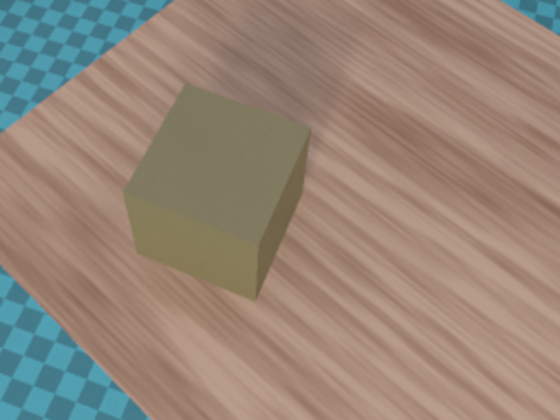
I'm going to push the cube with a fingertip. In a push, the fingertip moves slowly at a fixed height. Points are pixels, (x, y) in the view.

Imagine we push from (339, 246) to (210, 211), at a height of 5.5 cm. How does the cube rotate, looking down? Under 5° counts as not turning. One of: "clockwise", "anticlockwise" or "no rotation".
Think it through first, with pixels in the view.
In the view, it goes mostly left.
The center of mass is at (220, 193). Projected to the push's height, it's at (219, 165).
The push's line passes below the center of mass.
Pushing left, below the center of mass, turns it clockwise.
Answer: clockwise
